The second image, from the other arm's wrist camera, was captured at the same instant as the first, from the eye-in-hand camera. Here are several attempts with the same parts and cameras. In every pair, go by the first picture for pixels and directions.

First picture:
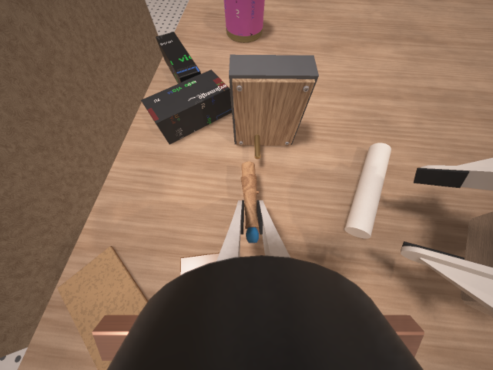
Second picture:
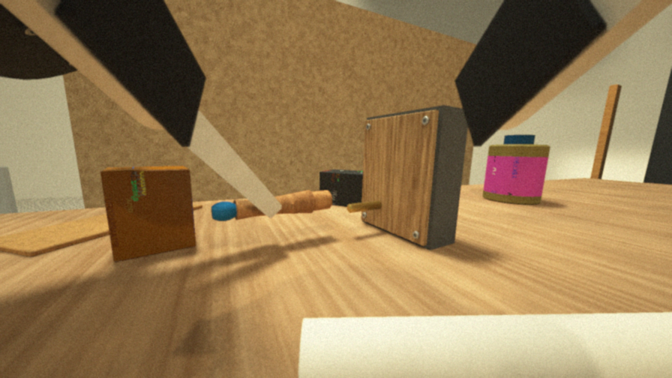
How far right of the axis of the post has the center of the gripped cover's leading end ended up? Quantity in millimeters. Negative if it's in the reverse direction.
-9.7
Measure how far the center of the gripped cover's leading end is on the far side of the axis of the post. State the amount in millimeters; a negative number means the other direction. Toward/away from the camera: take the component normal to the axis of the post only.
-6.0
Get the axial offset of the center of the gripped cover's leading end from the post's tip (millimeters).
11.0

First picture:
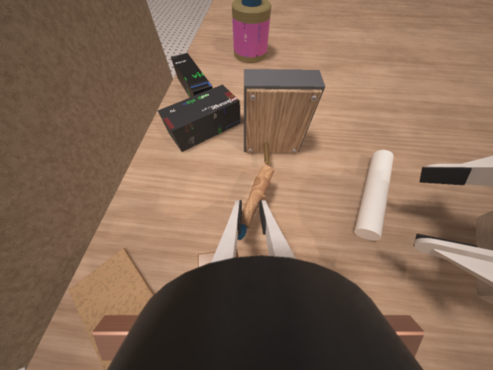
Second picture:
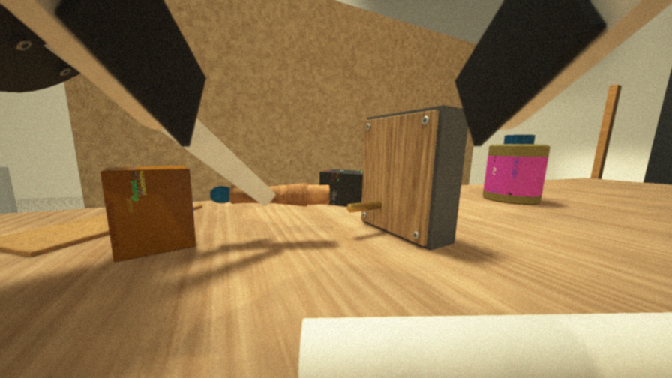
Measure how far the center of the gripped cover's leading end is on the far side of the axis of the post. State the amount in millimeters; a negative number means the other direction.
-10.7
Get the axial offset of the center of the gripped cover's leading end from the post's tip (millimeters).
14.9

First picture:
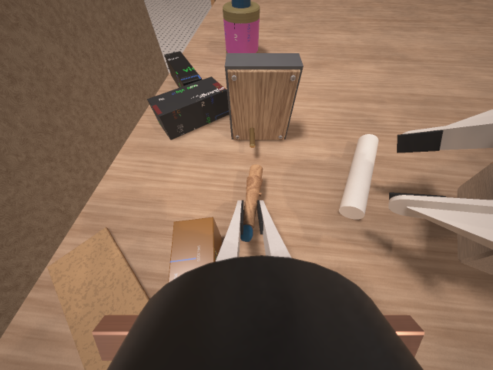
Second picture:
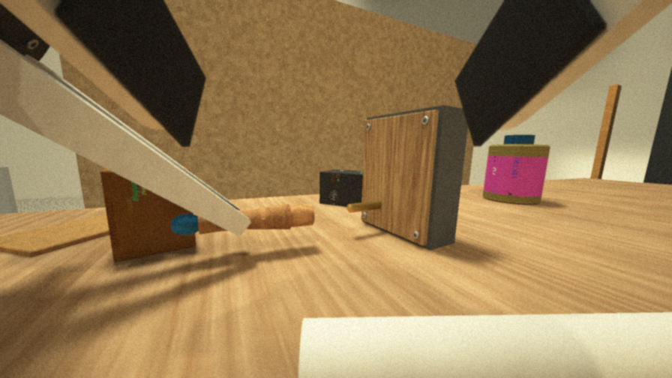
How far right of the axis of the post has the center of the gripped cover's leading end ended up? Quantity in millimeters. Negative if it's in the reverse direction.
3.6
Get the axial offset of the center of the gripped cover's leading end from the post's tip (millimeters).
29.7

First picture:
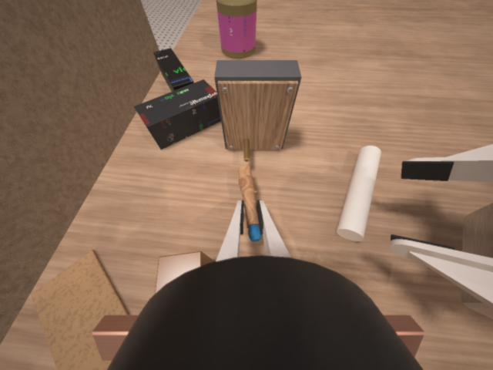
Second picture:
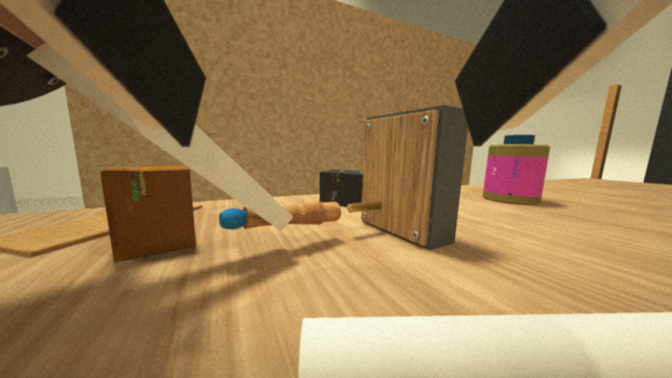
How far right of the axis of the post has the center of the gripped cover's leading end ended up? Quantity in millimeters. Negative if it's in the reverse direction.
-2.3
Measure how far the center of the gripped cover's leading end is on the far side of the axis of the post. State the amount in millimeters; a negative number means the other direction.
1.6
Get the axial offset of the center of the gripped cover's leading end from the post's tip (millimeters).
9.1

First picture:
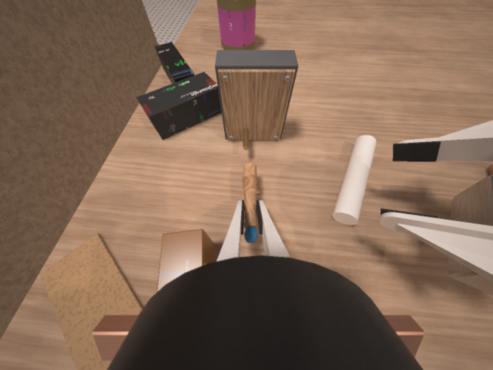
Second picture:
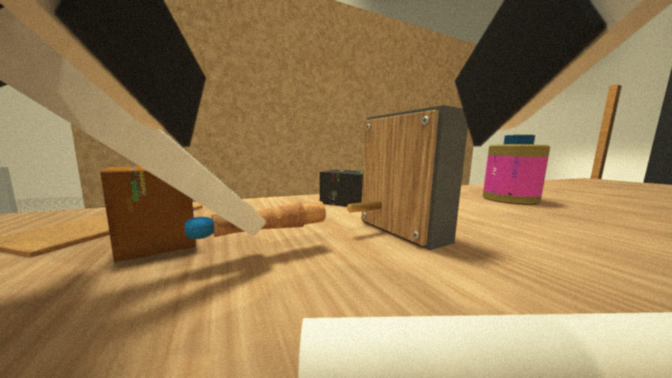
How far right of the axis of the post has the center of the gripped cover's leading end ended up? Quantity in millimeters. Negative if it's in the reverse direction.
4.0
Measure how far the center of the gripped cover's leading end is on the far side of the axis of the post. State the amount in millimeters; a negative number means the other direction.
-1.5
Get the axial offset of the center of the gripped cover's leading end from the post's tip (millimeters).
23.3

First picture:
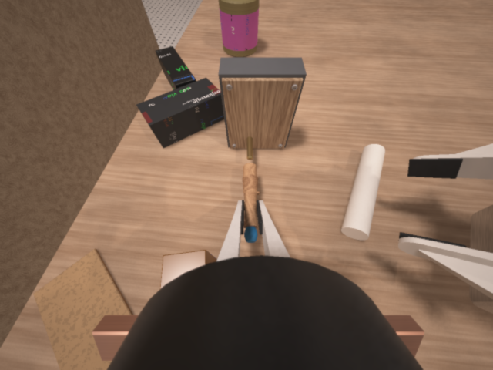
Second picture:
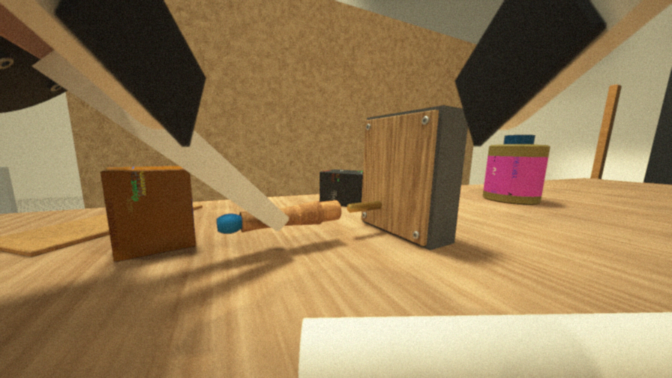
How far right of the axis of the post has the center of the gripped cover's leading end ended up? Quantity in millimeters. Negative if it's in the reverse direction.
0.0
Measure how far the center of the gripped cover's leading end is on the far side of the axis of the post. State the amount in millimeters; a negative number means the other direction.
0.0
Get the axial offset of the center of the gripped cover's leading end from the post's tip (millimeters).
9.4
